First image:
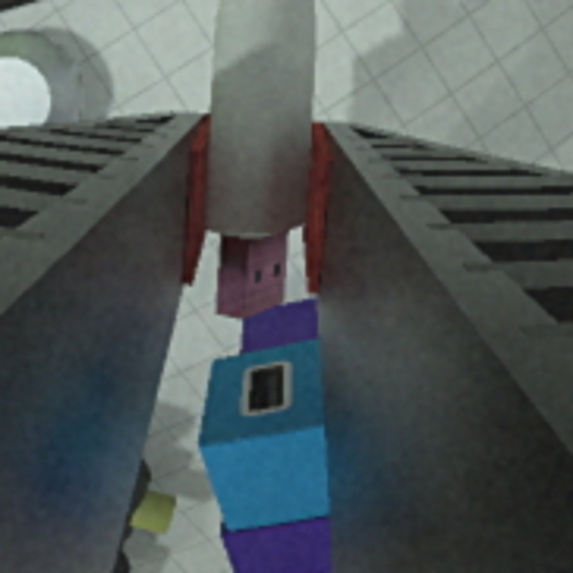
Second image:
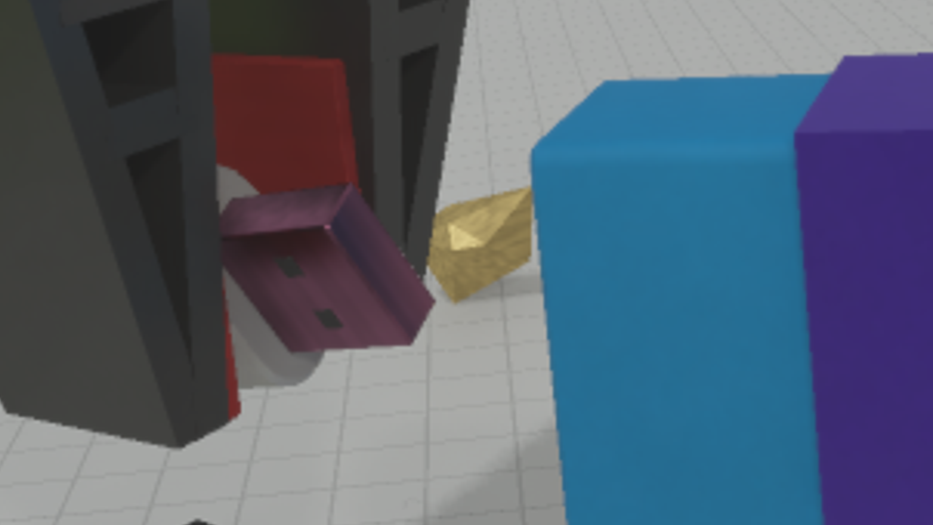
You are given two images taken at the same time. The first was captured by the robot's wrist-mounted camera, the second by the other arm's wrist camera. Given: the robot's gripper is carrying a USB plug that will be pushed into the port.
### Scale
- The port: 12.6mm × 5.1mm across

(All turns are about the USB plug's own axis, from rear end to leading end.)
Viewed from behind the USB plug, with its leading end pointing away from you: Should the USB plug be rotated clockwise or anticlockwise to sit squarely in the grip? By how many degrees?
anticlockwise, 28°
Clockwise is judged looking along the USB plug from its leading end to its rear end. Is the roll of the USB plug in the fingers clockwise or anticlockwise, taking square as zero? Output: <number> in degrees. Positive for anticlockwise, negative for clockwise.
28
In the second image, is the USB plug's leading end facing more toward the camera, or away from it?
toward
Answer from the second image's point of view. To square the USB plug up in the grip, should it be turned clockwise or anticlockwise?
clockwise
